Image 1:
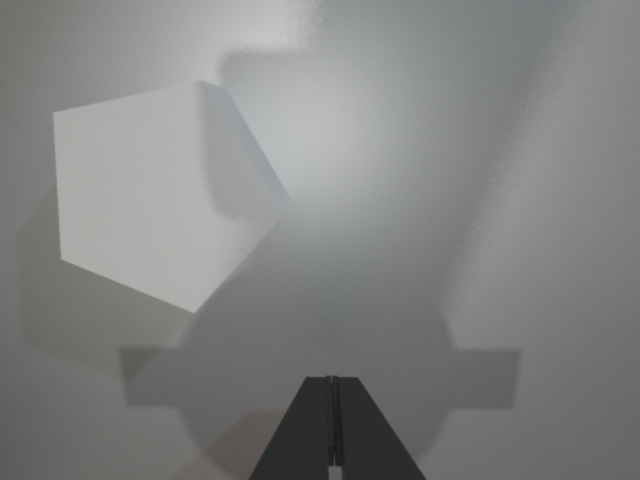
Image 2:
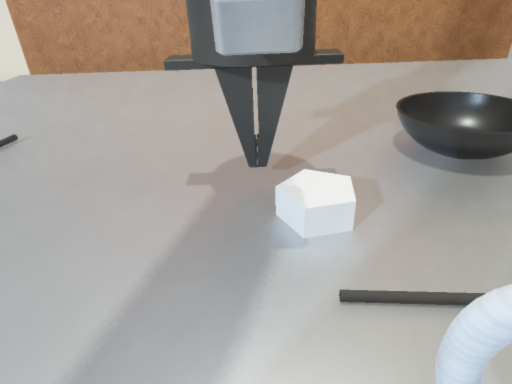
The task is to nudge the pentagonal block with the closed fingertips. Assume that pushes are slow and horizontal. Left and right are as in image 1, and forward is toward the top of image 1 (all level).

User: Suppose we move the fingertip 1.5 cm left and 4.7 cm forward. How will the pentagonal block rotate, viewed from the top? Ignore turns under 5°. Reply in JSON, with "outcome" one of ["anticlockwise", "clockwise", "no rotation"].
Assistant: {"outcome": "anticlockwise"}

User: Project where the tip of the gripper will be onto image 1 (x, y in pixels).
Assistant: (265, 198)

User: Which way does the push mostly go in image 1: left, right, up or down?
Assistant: up

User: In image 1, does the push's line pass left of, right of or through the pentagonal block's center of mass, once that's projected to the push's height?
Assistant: Right of it

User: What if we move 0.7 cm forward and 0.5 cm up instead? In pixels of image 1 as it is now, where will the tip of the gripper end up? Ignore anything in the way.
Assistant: (332, 371)

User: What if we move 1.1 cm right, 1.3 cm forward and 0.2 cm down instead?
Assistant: (376, 334)

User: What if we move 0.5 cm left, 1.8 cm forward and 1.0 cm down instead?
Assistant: (310, 302)
